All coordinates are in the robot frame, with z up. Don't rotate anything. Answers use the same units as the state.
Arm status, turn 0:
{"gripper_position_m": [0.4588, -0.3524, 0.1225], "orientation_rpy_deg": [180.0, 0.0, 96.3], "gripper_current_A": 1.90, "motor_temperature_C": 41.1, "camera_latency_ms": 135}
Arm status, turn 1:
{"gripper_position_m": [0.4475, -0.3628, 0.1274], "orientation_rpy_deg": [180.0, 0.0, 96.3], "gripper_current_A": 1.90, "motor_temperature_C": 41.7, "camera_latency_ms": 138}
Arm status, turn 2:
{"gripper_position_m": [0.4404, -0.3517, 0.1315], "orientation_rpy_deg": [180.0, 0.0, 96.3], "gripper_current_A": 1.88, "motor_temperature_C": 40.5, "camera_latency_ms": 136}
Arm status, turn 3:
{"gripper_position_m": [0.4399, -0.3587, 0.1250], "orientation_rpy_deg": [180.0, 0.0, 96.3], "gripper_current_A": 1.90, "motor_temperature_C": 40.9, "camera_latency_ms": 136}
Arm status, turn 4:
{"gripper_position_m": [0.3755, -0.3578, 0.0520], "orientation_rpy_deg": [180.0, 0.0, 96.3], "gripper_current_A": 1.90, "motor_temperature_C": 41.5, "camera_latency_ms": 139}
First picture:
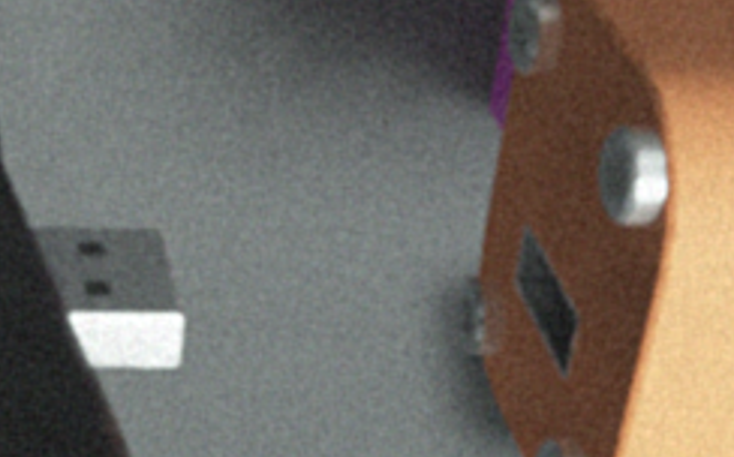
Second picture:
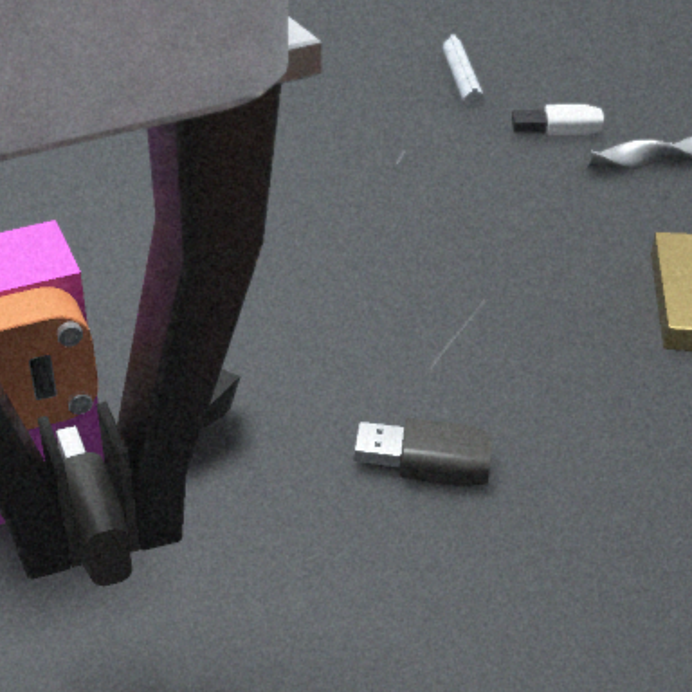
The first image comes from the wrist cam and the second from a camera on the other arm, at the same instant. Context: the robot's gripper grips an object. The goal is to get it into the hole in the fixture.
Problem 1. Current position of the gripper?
[0.3755, -0.3578, 0.0520]
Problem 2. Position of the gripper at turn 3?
[0.4399, -0.3587, 0.1250]
